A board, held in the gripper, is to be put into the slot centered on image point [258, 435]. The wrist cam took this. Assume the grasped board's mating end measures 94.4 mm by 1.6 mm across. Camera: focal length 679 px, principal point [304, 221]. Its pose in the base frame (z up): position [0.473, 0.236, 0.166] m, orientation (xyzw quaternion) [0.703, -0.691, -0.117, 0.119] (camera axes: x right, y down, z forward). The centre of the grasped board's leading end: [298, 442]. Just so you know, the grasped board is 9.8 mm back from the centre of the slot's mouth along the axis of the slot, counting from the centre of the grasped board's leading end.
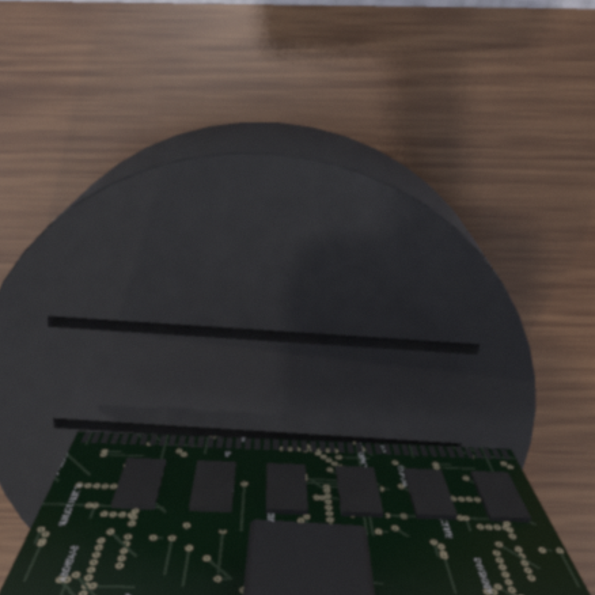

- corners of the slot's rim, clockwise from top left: [58, 418], [456, 442], [455, 452], [59, 428]
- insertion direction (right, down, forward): [0.00, -0.33, 0.94]
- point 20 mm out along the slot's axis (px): [252, 496]
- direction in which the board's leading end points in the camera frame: [-0.04, -0.28, 0.96]
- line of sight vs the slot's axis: 37°
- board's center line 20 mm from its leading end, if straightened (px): [297, 509]
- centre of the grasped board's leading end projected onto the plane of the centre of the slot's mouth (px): [298, 415]

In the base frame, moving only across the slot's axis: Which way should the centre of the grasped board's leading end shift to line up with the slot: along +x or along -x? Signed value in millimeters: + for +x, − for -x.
-5.6

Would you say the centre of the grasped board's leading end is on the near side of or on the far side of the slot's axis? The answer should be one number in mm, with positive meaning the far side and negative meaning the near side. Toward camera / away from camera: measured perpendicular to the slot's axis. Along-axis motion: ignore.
-6.0

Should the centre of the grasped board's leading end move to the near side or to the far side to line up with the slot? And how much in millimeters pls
far side, 6.0 mm

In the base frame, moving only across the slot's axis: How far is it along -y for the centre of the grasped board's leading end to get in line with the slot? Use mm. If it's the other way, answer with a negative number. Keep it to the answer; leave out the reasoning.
-9.2

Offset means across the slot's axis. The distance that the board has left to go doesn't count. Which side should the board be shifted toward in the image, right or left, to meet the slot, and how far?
Left, 8.9 mm

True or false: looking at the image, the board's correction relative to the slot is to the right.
False

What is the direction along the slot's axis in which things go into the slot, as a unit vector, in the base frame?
[0.00, 0.00, -1.00]

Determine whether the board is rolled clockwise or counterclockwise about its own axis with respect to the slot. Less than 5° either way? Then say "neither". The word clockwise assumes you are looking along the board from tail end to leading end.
neither

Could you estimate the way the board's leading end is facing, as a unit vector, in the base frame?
[-0.05, 0.04, -1.00]

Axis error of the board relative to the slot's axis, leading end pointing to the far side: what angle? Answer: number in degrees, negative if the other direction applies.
+3

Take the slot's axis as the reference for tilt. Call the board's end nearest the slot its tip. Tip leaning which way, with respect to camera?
Away from the camera.

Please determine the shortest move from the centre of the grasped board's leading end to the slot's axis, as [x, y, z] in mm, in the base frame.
[-5.6, 9.2, 0.0]

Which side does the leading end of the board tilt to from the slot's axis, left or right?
left
